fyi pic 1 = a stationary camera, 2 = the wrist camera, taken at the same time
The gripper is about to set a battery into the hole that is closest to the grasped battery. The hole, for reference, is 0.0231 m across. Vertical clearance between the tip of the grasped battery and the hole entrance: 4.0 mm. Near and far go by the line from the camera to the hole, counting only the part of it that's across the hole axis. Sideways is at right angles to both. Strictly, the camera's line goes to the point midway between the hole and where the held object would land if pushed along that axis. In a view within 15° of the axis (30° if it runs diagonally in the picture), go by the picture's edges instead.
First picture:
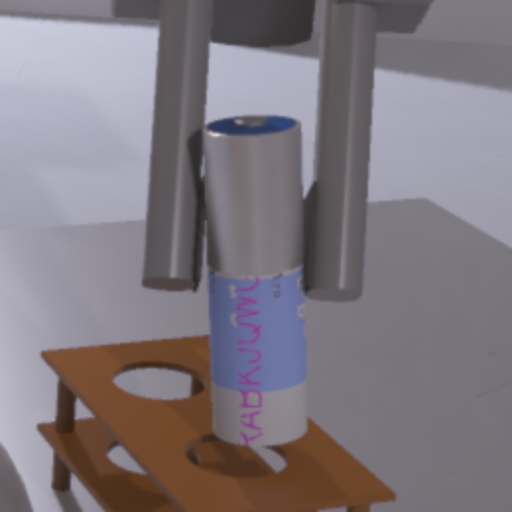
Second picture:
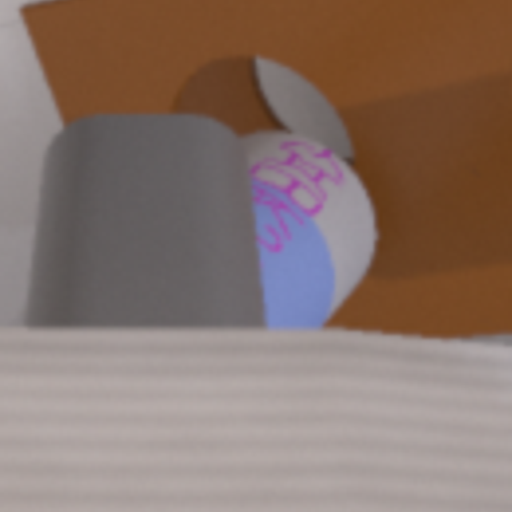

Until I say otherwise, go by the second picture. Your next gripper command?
Swing the battery's tail end 7.6° to the far side, pivoting on its tip. Move the battery 7.4 mm left and 1.1 mm to the near side. Then push it straight in.
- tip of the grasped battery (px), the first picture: (260, 430)
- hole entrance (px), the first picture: (236, 454)
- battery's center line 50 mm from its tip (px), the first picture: (254, 215)
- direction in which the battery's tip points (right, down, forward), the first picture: [0.08, 0.94, 0.33]
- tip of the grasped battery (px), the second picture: (285, 220)
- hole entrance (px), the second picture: (259, 151)
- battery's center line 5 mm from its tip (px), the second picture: (268, 237)
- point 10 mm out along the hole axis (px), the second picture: (216, 191)
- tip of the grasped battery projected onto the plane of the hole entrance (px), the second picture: (301, 203)
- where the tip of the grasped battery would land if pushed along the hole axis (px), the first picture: (258, 446)
